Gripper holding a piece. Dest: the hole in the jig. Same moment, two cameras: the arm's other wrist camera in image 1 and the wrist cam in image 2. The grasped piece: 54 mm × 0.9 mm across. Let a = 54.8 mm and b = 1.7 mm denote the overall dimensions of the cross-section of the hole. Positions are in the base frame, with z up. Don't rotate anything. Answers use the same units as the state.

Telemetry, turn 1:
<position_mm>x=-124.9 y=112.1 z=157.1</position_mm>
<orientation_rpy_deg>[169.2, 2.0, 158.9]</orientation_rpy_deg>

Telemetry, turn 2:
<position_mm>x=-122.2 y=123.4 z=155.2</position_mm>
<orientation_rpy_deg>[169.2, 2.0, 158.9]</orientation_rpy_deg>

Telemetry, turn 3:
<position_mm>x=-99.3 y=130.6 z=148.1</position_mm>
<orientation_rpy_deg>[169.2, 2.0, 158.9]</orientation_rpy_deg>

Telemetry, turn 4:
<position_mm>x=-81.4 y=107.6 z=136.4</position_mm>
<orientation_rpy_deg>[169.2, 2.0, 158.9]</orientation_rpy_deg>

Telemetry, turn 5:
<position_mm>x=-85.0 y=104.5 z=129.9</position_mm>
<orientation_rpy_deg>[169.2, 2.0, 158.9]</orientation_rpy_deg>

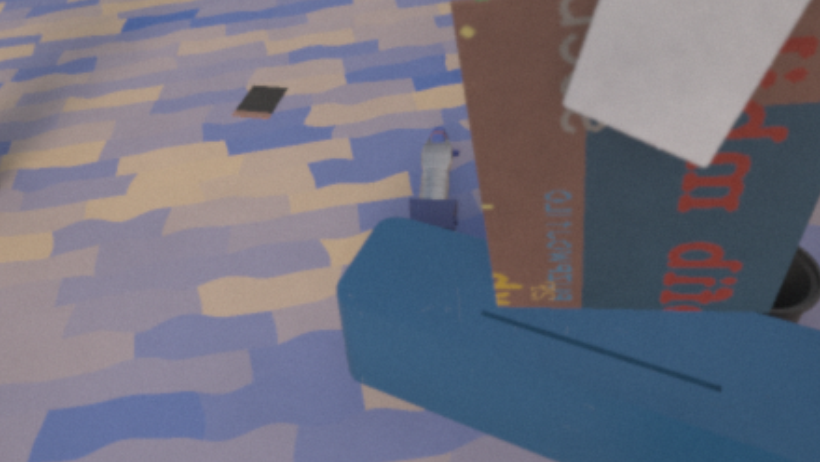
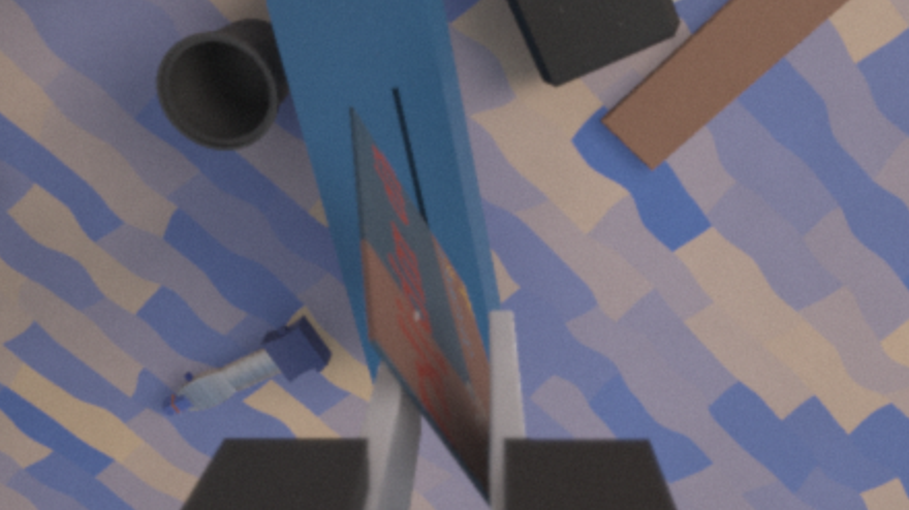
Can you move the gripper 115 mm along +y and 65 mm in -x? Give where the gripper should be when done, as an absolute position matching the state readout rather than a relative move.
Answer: x=-150.0 y=219.5 z=129.9
